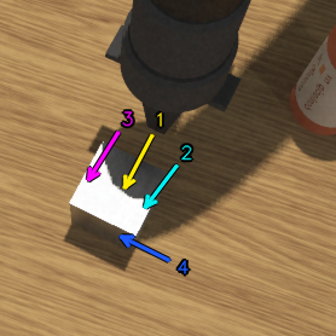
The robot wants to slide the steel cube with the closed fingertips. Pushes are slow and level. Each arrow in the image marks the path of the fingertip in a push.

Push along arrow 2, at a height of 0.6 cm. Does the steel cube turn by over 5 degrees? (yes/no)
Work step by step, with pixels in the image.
The push goes from (176, 166) to (145, 206).
In the image, it goes mostly down.
The center of mass is at (117, 199). Projected to the push's height, it's at (116, 207).
The push's line passes right of the center of mass.
Pushing down, right of the center of mass, turns it clockwise.
Answer: yes
